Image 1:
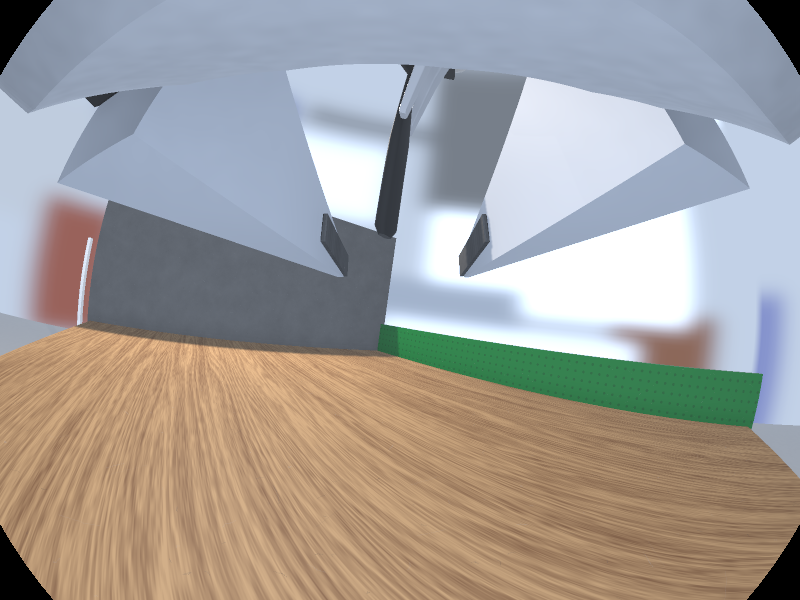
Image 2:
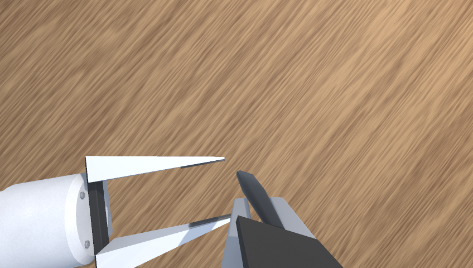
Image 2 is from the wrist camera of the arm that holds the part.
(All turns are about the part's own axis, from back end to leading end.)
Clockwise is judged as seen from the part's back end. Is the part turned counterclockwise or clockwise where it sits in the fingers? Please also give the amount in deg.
clockwise, 19°
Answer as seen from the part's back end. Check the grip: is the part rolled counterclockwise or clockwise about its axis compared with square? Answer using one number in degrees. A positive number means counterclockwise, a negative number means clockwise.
-19
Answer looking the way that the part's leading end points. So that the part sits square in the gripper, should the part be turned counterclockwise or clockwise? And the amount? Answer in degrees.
counterclockwise, 19°
